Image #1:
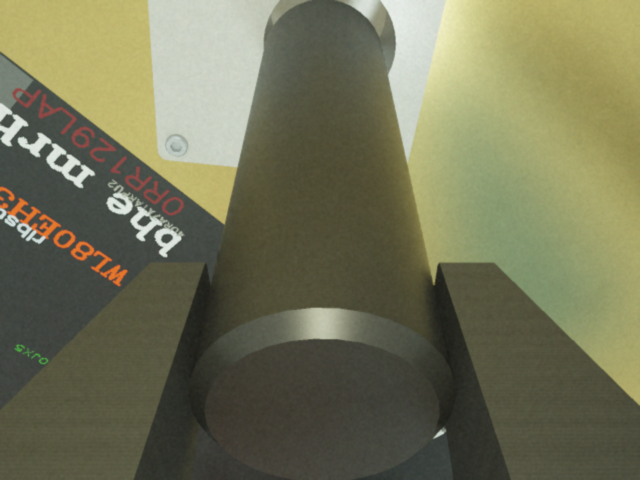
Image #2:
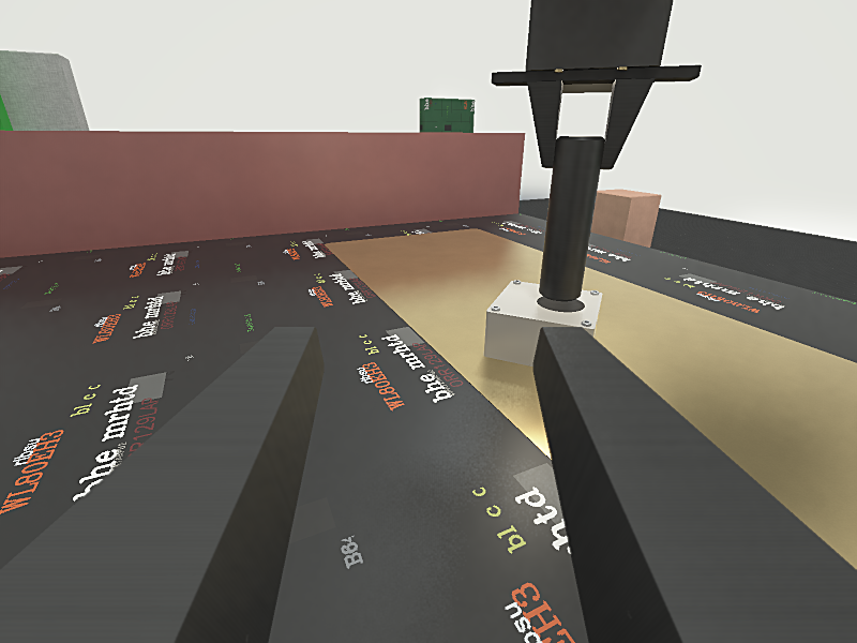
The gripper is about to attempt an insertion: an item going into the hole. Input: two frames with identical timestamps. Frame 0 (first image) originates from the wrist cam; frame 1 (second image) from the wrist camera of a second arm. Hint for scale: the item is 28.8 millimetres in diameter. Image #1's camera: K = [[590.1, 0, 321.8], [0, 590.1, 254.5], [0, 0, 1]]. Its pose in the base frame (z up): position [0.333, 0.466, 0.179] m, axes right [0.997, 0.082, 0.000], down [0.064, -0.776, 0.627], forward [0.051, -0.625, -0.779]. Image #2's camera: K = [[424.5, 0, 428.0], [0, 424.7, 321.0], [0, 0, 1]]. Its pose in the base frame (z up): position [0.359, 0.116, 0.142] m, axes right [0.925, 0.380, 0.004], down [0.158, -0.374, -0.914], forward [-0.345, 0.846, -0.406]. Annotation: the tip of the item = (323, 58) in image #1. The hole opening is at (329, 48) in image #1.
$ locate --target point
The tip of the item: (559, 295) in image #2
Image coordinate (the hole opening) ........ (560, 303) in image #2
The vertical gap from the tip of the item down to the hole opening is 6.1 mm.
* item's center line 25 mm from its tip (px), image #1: (323, 102)
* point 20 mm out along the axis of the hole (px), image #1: (330, 80)
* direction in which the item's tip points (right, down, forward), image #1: [0.00, -0.63, 0.78]
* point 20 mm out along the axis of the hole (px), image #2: (564, 276)
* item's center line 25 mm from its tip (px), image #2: (563, 261)
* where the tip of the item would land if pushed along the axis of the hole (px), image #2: (558, 303)
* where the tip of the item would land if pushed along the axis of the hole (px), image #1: (323, 49)

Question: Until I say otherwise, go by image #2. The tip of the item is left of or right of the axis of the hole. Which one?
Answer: left

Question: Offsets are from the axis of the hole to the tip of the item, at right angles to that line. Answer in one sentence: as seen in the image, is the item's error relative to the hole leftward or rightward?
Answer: Its error is leftward.
